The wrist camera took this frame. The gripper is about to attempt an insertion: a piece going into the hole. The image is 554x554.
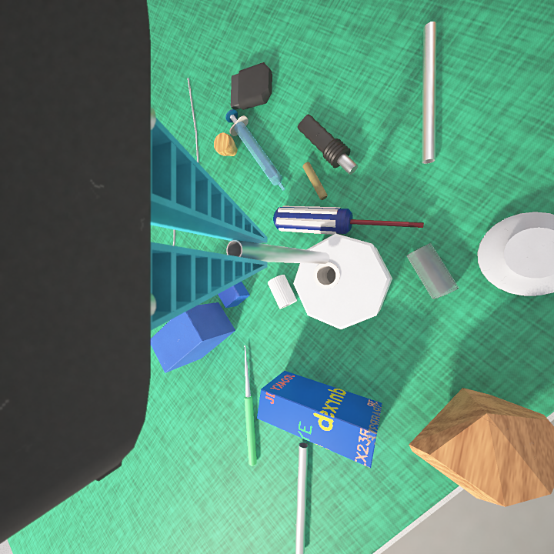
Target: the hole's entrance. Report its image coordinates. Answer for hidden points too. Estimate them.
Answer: [326, 275]
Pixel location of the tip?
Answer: [324, 258]
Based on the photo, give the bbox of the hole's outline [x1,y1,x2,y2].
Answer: [316, 265, 335, 285]
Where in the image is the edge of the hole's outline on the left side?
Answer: [316, 275]
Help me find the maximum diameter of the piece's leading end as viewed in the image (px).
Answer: 12
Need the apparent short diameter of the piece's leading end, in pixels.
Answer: 11
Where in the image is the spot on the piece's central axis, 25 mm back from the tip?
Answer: [309, 256]
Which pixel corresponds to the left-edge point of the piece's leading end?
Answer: [318, 258]
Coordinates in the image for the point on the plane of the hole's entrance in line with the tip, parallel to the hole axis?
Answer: [326, 258]
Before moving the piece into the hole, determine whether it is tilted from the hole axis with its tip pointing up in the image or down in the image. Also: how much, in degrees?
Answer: 1.4 deg up
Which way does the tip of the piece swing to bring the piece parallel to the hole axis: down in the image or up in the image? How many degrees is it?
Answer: 1.4 deg down
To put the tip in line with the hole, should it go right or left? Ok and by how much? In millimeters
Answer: 0.0 mm
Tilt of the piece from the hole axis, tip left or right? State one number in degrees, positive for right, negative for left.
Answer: 6.7
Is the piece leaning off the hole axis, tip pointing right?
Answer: yes
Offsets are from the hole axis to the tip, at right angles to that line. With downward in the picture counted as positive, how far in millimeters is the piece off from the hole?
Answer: -12.6 mm
